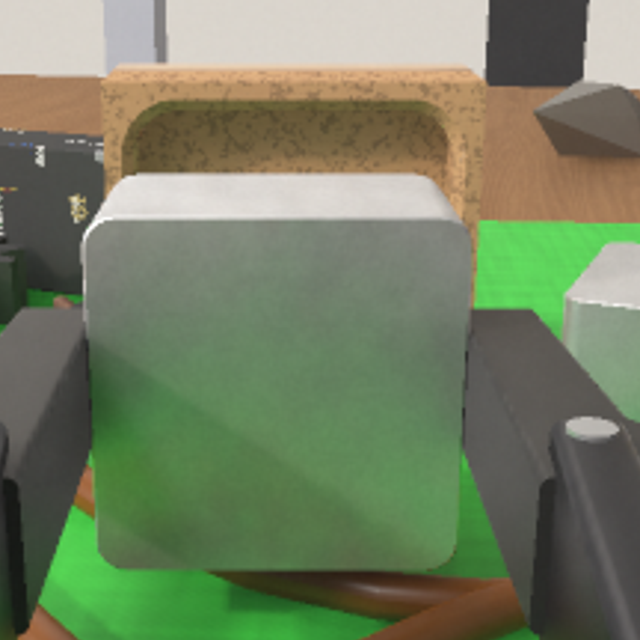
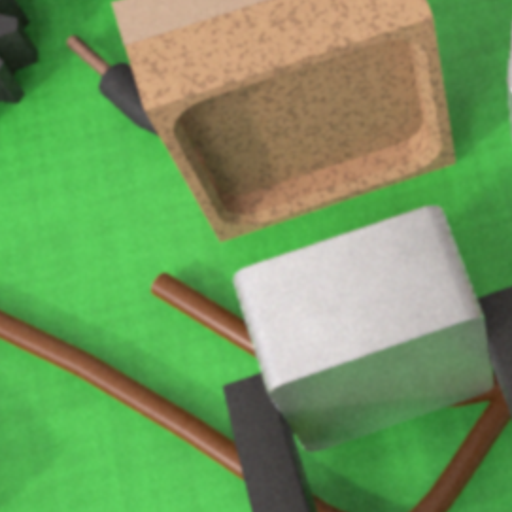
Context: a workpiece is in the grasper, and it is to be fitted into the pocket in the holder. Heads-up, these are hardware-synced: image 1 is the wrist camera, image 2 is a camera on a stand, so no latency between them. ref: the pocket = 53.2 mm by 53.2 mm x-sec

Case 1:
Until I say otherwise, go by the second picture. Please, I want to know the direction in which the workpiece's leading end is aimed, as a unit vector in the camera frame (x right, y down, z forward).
[-0.34, -0.88, 0.34]
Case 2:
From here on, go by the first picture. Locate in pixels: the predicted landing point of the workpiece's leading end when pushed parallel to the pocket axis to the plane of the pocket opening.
[275, 267]
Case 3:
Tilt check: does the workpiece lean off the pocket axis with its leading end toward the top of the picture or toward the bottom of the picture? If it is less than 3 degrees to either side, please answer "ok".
ok
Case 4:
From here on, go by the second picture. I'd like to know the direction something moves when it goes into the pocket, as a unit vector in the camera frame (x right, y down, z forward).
[-0.34, -0.88, 0.33]
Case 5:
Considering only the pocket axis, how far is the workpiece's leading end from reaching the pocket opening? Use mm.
37.4 mm
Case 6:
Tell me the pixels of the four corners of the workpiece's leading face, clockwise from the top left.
[228, 272], [440, 200], [457, 290], [275, 353]
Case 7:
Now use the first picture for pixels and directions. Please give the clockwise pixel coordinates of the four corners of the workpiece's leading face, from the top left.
[108, 174], [444, 174], [430, 482], [121, 482]
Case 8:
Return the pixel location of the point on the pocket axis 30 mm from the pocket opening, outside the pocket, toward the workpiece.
[296, 322]
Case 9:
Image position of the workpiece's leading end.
[276, 334]
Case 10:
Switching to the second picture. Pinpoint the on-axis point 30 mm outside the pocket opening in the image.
[355, 250]
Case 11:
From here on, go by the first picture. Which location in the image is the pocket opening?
[292, 269]
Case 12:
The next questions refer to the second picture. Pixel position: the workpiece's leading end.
[352, 282]
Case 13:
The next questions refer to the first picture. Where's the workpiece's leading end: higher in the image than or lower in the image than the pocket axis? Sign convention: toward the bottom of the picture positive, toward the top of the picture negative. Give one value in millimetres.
-0.5
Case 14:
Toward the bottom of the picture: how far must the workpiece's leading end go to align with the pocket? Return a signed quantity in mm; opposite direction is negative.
+0.5
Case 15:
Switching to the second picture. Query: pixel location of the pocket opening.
[317, 139]
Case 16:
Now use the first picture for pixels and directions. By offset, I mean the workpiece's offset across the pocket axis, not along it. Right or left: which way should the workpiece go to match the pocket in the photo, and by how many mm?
Right, 3.0 mm
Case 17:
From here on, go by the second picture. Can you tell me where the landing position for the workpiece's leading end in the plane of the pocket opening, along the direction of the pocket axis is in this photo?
[304, 142]
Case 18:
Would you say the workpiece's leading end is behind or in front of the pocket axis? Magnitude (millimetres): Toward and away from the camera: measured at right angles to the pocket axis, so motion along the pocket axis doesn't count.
0.4 mm in front
